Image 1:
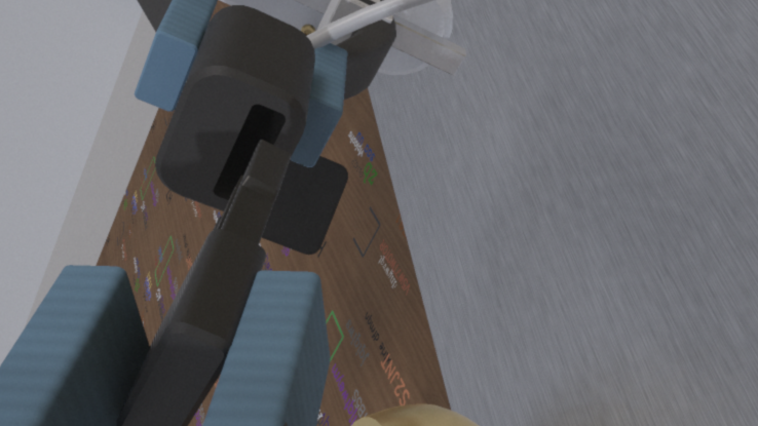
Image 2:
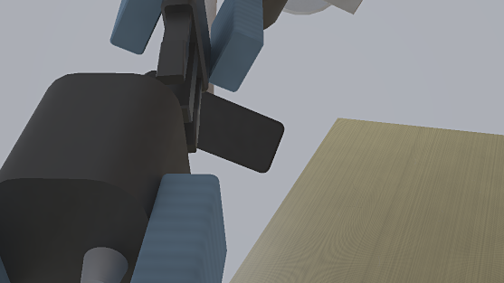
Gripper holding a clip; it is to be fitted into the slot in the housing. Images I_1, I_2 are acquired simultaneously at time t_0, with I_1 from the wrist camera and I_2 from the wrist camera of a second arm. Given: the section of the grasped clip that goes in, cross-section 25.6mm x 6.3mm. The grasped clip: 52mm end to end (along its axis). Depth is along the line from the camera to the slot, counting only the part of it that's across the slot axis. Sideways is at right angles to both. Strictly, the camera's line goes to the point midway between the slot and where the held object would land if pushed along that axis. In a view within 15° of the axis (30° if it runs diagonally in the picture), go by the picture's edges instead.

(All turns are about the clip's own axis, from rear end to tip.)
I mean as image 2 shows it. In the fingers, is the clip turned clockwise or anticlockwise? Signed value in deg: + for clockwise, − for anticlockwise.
-30.8

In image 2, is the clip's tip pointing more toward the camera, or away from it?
toward

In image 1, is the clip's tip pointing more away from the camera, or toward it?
away
